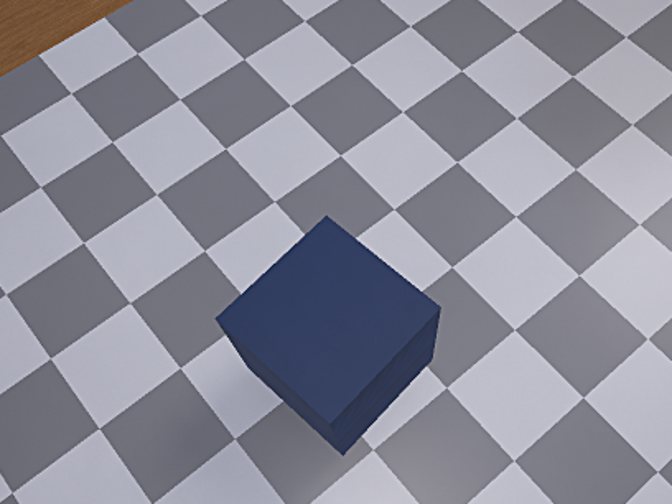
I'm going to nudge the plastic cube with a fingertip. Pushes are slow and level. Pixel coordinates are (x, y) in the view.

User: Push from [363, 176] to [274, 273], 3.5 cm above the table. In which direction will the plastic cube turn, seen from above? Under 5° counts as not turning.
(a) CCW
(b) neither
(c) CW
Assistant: a
